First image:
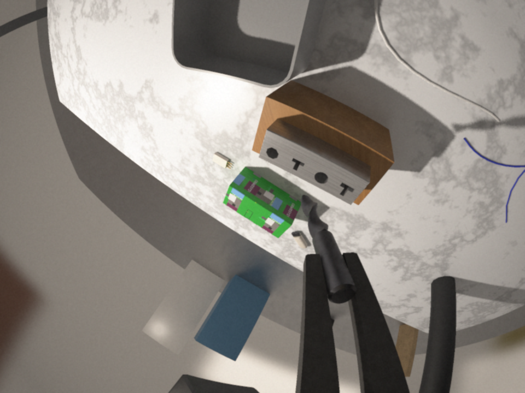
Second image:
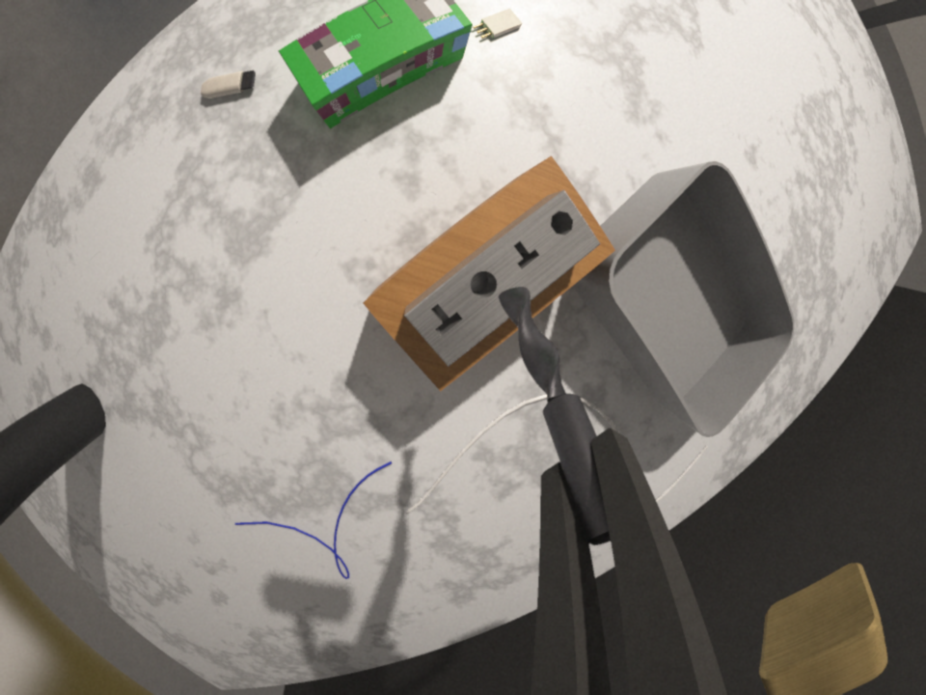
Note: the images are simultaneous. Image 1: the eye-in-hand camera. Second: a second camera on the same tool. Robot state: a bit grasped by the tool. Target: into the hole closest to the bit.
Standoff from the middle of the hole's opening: 32.6 mm
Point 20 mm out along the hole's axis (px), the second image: (492, 290)
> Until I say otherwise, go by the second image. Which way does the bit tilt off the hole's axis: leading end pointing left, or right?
Left
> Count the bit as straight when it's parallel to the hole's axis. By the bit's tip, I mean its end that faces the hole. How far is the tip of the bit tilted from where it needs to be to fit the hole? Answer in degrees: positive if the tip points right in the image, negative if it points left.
-5°
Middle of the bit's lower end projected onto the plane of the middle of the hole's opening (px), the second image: (494, 283)
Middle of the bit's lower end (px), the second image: (513, 293)
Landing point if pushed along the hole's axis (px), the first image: (318, 173)
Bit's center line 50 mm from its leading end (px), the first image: (323, 241)
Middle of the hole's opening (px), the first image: (321, 177)
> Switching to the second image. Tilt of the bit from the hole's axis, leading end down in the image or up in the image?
Up
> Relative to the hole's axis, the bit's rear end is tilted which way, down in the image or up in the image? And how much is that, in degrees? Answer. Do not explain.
Down, 31°
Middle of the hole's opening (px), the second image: (483, 284)
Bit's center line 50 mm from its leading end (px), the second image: (564, 412)
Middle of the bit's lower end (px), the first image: (307, 200)
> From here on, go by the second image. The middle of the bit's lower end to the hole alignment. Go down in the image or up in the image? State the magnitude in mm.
Down, 0.5 mm
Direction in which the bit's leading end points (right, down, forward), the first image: [0.04, -0.38, 0.93]
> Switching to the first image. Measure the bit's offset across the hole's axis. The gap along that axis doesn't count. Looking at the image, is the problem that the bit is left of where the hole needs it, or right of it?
It's left of it.
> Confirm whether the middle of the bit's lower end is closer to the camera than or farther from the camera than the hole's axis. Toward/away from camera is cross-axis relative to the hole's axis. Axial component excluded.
Closer
